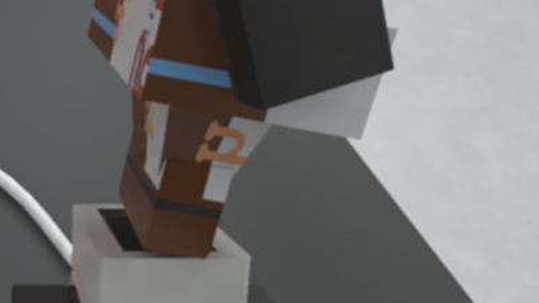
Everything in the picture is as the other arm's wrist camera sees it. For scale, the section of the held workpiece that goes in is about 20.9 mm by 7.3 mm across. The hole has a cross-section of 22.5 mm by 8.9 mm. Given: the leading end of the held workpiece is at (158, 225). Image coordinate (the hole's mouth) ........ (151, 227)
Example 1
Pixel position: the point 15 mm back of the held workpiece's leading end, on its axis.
(190, 103)

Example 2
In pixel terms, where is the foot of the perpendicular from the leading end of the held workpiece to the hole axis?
(152, 214)

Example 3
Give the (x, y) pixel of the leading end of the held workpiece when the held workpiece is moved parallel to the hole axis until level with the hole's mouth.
(157, 239)

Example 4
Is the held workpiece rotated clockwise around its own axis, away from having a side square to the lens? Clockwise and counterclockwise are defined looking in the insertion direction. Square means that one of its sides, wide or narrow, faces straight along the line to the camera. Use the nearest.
No

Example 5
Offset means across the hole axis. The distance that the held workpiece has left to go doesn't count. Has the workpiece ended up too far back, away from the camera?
No

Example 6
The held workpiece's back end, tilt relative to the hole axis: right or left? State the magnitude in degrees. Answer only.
11.0 degrees right

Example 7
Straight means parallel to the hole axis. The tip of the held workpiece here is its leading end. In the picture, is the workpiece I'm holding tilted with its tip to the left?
Yes

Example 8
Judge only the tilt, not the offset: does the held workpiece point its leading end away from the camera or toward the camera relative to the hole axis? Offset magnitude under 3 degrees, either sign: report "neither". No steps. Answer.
Away

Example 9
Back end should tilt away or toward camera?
away

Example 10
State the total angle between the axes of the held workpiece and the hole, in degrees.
11.6
